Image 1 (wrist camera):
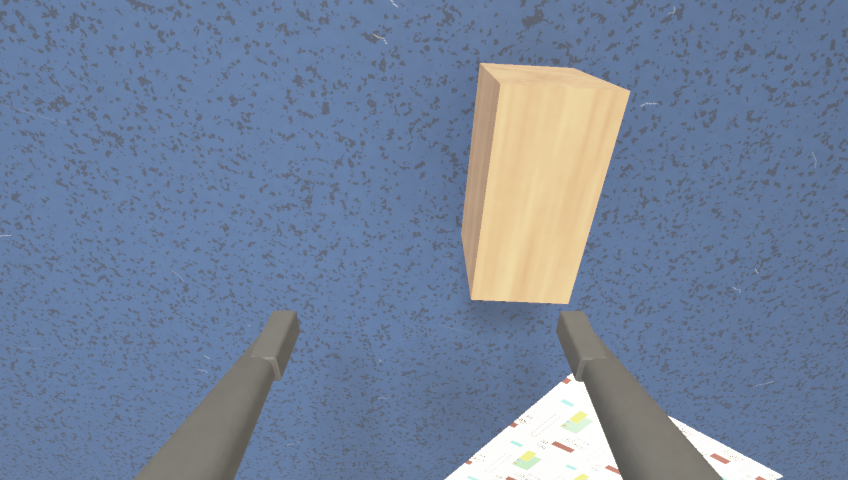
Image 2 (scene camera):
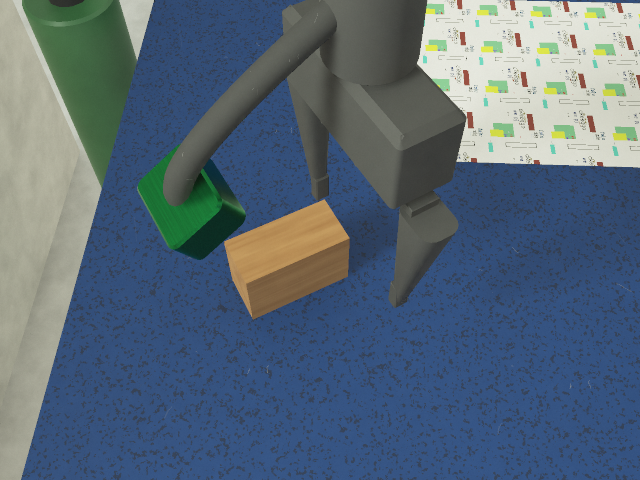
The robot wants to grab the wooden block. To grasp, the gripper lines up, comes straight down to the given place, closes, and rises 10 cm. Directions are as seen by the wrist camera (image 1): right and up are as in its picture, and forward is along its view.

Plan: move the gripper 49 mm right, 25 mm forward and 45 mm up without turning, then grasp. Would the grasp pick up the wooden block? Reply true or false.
true

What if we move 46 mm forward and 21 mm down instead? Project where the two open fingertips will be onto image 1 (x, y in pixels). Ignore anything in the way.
(330, 347) and (523, 347)

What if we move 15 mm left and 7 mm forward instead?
(264, 317) and (509, 317)

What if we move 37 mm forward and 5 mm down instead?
(325, 316) and (528, 316)

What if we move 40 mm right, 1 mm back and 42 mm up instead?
(416, 197) and (677, 197)

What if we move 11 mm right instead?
(332, 321) and (591, 321)

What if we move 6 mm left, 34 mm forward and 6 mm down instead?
(309, 318) and (516, 318)

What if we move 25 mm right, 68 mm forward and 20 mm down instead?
(388, 333) and (561, 333)
